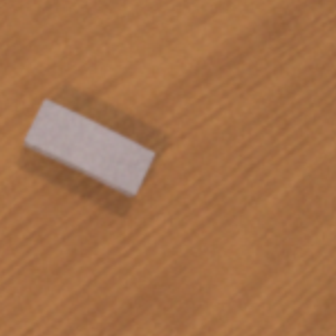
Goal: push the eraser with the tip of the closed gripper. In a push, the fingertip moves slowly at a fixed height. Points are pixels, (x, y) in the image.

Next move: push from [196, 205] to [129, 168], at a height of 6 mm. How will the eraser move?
It slides along with almost no turn.

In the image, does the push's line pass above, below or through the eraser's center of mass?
Through it

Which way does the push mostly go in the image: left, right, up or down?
left
